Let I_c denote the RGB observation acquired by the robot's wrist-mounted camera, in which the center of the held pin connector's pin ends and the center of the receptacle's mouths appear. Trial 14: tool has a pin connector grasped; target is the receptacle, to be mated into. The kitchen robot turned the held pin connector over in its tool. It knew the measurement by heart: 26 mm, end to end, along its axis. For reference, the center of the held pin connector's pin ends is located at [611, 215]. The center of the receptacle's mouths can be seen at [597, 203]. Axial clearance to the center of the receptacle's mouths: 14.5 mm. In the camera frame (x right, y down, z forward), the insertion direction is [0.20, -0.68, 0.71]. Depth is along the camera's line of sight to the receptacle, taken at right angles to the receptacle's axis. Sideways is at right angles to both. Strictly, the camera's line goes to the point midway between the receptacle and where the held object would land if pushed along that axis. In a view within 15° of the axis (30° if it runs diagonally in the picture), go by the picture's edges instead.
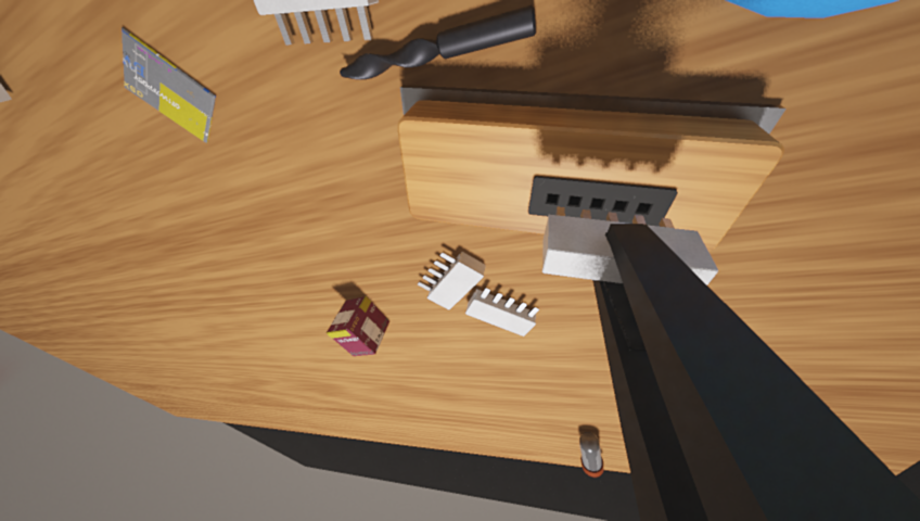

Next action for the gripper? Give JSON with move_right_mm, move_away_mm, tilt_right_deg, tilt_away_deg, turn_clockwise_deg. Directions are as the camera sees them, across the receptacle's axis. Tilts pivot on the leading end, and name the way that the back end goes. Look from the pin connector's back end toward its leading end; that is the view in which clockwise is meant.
{"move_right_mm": -3.5, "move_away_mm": 4.0, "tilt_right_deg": 0, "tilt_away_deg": 0, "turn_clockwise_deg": 0}
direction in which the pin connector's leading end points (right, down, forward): [0.20, -0.68, 0.71]
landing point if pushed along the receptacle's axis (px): [605, 192]
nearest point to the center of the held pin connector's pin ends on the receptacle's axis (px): [601, 227]
